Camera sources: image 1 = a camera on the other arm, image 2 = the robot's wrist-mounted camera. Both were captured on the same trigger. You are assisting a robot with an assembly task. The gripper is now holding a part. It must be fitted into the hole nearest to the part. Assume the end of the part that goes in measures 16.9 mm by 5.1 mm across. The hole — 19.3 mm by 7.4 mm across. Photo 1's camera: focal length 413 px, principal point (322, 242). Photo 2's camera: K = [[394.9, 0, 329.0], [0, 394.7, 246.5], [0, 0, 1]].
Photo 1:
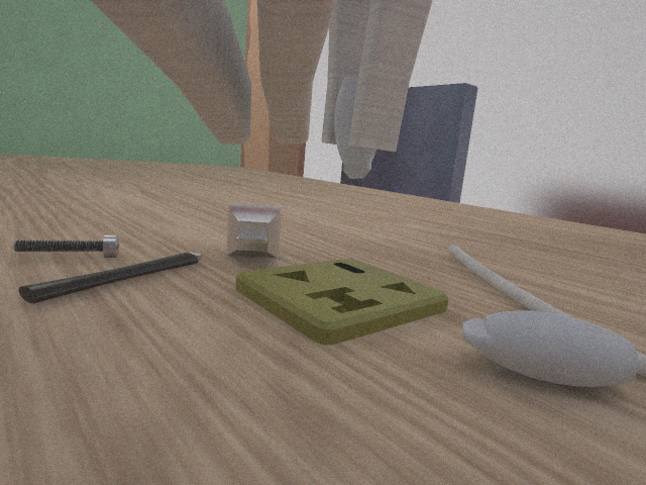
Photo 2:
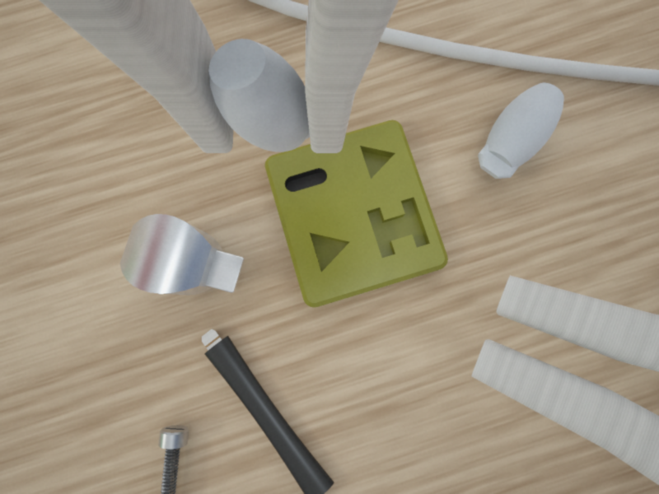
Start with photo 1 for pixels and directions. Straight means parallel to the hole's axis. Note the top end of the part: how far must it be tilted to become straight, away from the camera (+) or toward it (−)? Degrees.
-7°

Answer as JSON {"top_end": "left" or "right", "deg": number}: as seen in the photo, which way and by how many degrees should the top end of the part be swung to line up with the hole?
{"top_end": "right", "deg": 6}

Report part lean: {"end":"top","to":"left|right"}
{"end":"top","to":"left"}

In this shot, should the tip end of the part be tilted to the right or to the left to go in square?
It should be tilted to the left.
